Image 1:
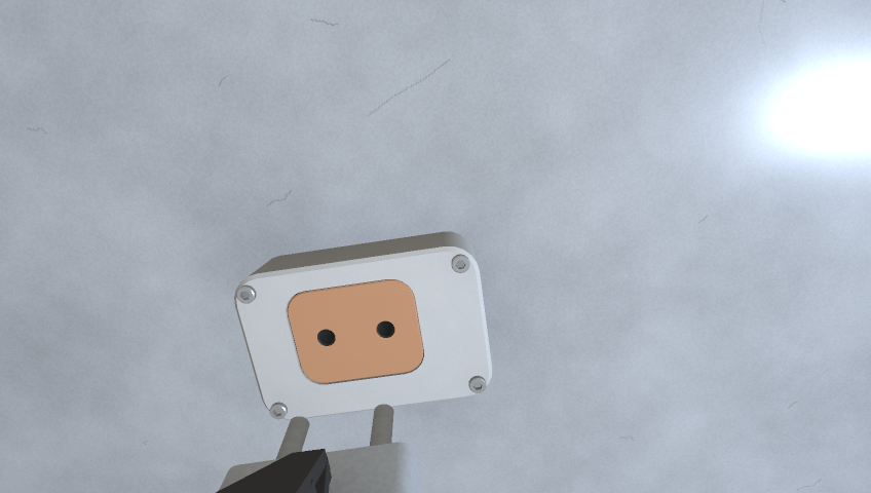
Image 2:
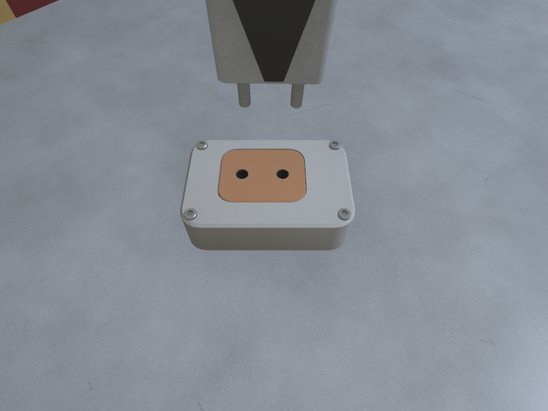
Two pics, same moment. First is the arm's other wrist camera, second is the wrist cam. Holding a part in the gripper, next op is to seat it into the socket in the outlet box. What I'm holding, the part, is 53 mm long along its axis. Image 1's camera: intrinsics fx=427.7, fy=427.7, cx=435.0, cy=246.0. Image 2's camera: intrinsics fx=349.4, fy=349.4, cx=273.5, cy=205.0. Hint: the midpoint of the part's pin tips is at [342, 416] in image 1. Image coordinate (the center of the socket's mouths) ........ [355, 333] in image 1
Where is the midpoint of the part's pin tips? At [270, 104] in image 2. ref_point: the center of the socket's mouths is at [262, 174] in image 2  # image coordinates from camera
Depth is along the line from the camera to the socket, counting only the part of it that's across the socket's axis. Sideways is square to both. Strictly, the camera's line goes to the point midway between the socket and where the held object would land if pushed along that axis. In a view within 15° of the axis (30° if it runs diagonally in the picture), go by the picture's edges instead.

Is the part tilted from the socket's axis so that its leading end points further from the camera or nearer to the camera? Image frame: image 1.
nearer

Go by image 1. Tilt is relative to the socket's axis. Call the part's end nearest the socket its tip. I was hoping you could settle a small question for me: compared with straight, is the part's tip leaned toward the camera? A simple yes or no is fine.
Yes

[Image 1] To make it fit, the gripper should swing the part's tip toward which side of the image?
Right

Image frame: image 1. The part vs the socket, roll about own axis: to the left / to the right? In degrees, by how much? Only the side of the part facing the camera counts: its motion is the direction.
0°
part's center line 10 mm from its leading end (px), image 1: [333, 452]
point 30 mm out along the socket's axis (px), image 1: [334, 388]
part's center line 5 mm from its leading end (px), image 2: [270, 94]
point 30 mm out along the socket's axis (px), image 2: [260, 125]
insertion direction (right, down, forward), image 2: [0.00, 0.58, 0.82]
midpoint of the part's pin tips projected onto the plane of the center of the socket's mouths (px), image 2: [271, 175]
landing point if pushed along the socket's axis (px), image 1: [369, 334]

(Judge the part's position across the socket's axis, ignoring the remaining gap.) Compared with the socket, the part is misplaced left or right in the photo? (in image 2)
Right

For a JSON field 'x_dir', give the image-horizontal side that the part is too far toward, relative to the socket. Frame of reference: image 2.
right
